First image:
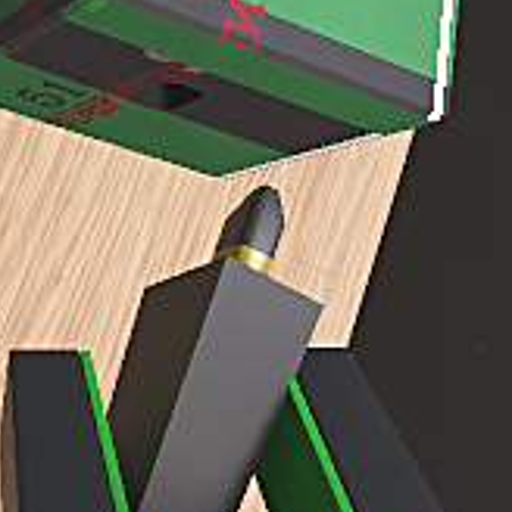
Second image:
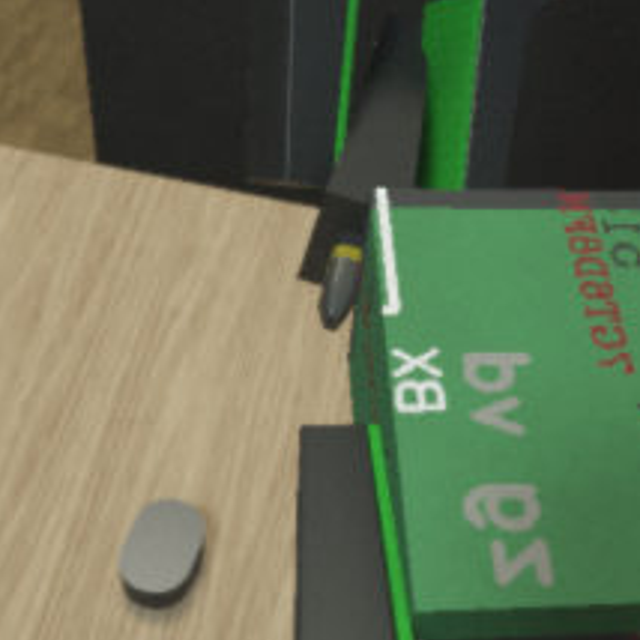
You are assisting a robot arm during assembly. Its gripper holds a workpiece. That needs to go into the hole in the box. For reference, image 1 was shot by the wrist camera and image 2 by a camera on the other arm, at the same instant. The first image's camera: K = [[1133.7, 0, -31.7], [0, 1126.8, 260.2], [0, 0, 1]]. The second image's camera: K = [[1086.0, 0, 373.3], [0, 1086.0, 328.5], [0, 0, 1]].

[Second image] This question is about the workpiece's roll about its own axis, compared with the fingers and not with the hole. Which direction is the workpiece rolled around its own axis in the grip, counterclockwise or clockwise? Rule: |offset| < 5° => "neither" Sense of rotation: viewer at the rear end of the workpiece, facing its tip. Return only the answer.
clockwise
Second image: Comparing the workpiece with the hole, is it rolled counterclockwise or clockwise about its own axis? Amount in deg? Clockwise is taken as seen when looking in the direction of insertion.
10° counterclockwise
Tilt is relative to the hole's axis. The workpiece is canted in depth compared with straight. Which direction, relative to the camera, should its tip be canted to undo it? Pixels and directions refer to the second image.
Away from the camera
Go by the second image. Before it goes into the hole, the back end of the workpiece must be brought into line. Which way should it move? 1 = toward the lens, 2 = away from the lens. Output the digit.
1
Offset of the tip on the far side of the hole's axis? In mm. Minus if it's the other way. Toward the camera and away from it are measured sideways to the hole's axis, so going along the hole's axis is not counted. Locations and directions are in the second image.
8
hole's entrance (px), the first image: [165, 96]
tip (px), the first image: [265, 191]
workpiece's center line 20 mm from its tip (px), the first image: [213, 339]
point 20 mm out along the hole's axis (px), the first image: [138, 285]
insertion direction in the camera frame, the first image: [0.17, -0.97, 0.19]
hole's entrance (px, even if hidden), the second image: [519, 270]
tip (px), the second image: [331, 323]
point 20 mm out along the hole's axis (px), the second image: [497, 164]
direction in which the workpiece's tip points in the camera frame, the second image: [-0.17, 0.78, -0.60]
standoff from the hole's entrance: 1 mm
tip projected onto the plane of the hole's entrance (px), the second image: [332, 331]
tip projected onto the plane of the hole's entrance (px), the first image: [267, 180]
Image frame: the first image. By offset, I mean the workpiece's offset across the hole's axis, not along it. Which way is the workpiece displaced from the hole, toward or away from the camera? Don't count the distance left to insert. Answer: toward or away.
away
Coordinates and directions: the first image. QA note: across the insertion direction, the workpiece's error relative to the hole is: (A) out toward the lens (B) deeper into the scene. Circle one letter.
B
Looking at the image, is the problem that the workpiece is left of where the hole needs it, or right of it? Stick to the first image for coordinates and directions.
It's right of it.
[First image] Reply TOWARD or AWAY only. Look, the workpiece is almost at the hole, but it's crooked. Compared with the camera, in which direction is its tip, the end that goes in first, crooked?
AWAY
